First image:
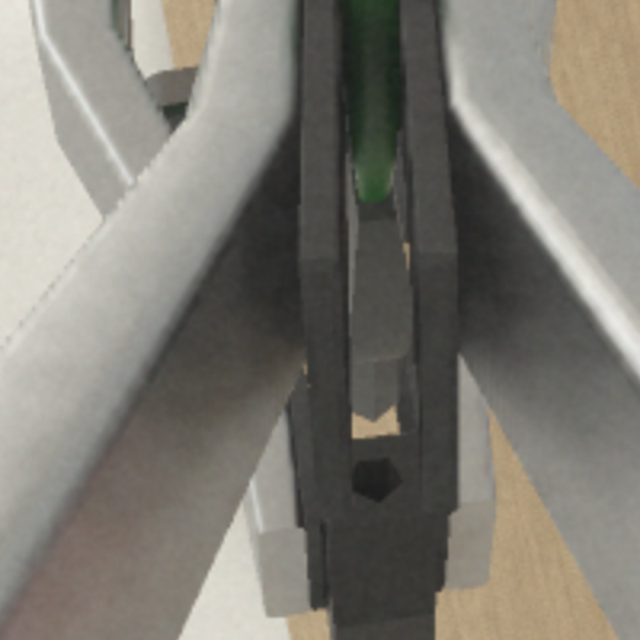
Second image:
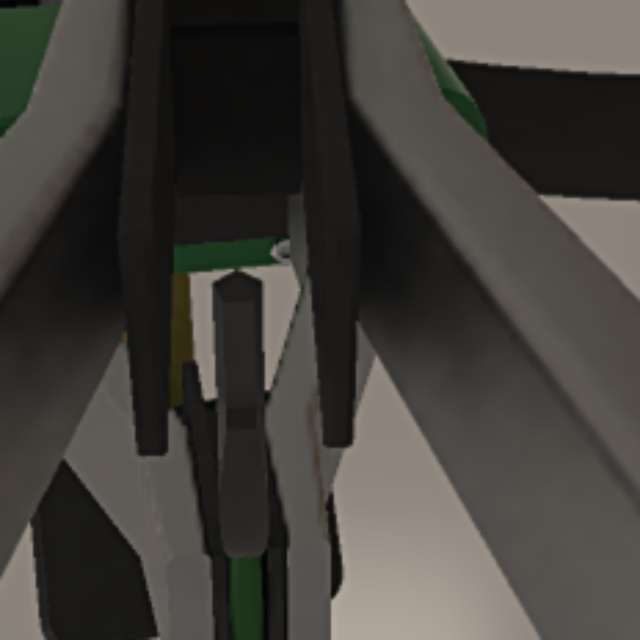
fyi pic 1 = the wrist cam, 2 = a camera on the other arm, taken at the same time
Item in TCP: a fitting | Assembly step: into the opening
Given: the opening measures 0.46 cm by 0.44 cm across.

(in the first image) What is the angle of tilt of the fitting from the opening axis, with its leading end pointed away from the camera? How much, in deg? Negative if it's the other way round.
7.8
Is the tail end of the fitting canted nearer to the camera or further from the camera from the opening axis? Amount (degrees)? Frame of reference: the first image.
7.8° nearer
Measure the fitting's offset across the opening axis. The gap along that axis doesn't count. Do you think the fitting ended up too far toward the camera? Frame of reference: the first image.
Yes
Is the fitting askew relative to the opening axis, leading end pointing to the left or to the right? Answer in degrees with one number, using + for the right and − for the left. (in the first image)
-0.9
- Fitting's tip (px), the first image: [370, 399]
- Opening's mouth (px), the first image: [375, 478]
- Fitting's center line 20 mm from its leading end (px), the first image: [370, 253]
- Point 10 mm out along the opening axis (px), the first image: [373, 404]
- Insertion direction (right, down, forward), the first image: [-0.02, 0.77, 0.64]
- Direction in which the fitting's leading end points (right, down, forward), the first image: [-0.04, 0.68, 0.74]
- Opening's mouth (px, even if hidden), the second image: [238, 166]
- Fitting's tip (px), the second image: [237, 286]
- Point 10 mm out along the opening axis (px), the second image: [241, 274]
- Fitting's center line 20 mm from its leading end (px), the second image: [242, 451]
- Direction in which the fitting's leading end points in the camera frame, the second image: [0.02, -0.83, -0.56]
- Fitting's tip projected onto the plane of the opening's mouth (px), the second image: [234, 159]
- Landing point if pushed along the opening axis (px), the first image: [373, 489]
